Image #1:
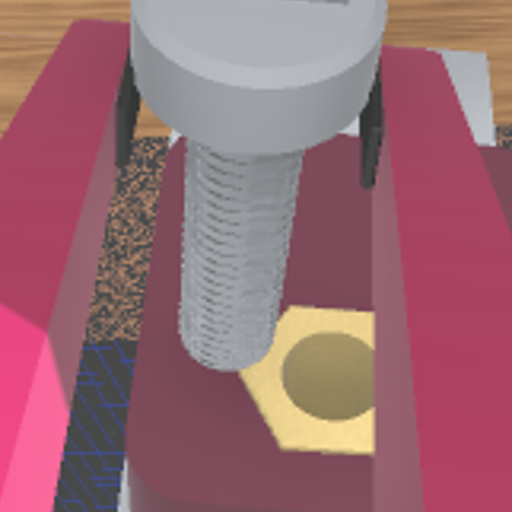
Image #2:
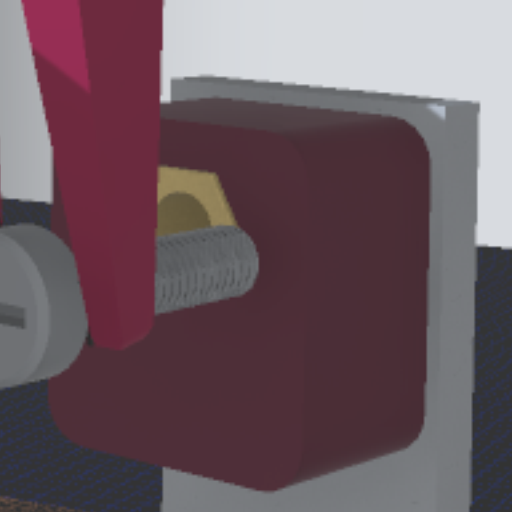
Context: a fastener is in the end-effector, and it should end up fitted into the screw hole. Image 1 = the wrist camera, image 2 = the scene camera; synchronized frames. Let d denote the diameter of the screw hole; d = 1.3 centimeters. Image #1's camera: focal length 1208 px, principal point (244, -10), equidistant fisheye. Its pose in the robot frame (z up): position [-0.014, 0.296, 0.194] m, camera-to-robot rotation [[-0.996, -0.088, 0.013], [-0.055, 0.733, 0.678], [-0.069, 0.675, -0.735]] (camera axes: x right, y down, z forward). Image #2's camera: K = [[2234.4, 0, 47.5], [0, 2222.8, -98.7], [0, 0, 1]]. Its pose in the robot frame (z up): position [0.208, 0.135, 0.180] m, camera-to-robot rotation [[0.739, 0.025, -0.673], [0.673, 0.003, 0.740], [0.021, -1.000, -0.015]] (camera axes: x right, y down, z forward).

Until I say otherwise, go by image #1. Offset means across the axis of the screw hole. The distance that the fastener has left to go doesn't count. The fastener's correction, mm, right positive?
13.8 mm
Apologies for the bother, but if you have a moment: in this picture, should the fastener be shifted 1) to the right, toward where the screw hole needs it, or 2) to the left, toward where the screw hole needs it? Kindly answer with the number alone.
1
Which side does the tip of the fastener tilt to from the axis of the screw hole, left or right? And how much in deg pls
0 degrees
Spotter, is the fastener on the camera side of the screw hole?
No
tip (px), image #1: (227, 332)
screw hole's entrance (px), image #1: (333, 375)
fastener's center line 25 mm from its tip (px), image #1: (239, 210)
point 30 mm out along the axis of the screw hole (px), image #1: (365, 237)
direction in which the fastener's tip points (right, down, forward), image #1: [-0.06, 0.74, 0.67]
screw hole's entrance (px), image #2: (181, 230)
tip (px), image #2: (231, 259)
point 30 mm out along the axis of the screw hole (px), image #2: (62, 250)
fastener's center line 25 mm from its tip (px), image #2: (132, 280)
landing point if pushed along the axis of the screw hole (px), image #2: (245, 257)
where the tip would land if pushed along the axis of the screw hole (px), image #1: (226, 347)
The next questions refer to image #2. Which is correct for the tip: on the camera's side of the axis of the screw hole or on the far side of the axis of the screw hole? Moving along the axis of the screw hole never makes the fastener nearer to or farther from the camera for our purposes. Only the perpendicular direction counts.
camera's side
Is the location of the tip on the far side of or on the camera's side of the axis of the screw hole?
camera's side
